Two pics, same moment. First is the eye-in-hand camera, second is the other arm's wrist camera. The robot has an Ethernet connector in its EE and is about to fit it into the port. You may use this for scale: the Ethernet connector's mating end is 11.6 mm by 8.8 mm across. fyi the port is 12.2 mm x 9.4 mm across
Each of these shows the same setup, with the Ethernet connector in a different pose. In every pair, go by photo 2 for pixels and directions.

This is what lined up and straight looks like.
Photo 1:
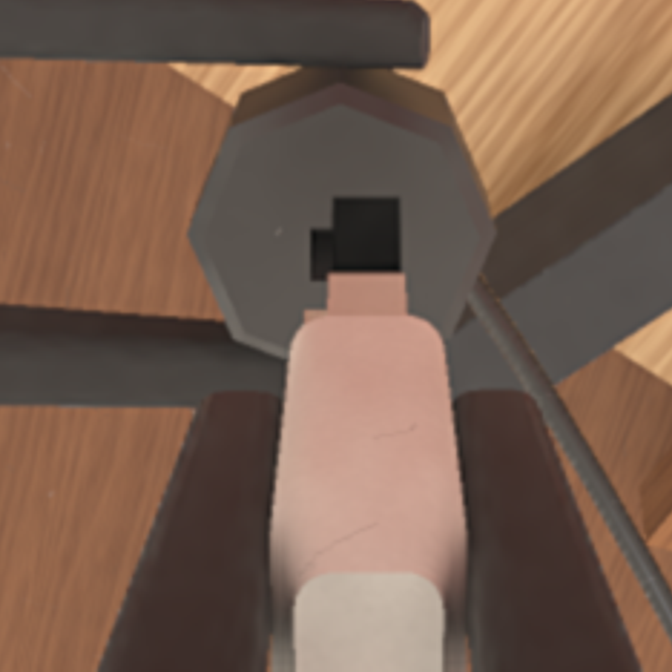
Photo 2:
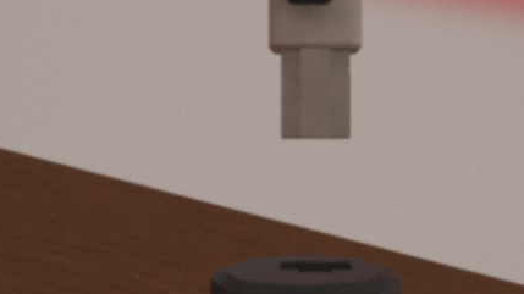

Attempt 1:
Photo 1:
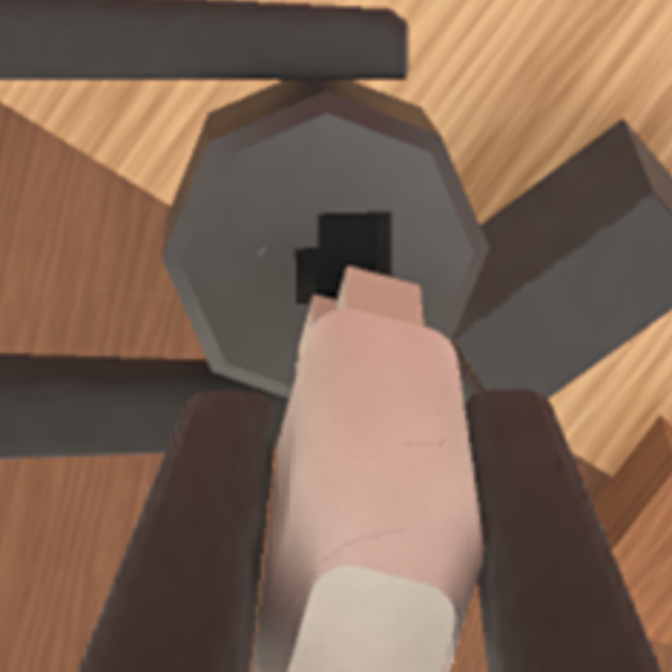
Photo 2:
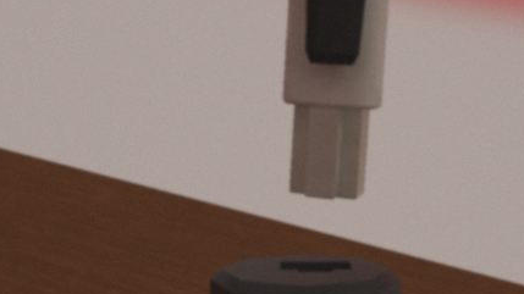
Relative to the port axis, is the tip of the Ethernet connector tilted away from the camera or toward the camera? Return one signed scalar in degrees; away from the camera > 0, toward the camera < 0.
5

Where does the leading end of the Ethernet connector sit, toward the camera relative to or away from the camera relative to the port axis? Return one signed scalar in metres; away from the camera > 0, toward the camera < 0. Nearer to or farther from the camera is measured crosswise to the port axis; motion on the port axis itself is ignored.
-0.0001

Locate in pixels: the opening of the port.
(315, 265)

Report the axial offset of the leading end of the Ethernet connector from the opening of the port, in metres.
0.0123

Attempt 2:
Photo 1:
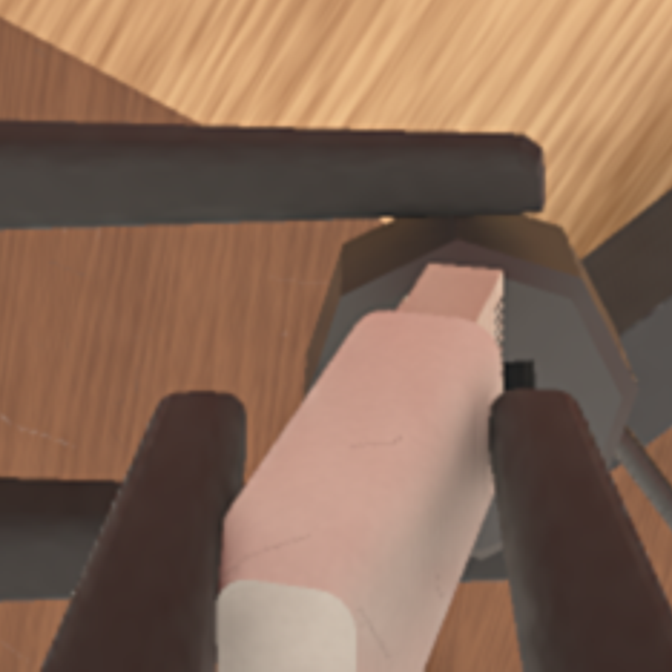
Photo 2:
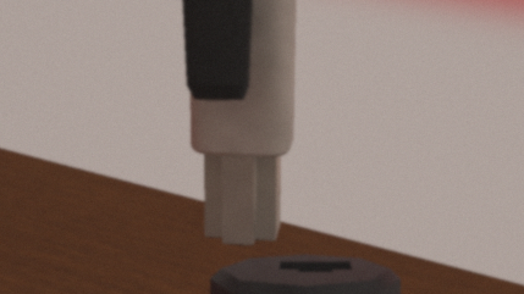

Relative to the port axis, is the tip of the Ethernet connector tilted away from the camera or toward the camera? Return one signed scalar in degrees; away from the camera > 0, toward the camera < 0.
16

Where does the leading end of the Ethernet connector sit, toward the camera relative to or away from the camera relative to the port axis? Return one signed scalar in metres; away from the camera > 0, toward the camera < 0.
-0.0022

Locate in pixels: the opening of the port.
(315, 265)

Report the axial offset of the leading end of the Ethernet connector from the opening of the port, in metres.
0.0061

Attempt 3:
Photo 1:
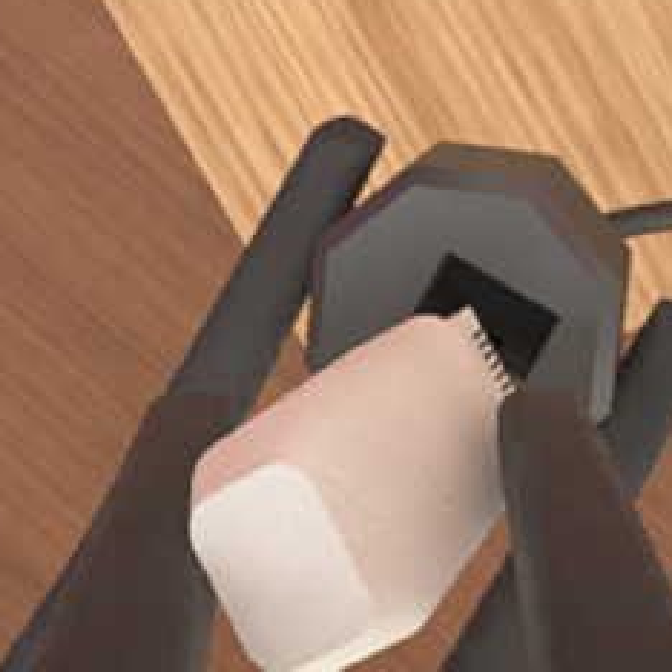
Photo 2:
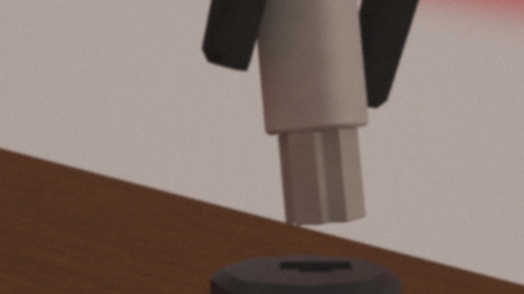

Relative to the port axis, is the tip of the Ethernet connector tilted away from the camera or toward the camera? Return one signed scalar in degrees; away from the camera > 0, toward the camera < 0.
-1

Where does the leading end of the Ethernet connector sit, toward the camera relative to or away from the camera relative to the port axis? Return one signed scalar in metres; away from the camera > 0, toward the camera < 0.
-0.0035

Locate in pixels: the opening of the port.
(315, 265)

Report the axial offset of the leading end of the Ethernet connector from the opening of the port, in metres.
0.0080
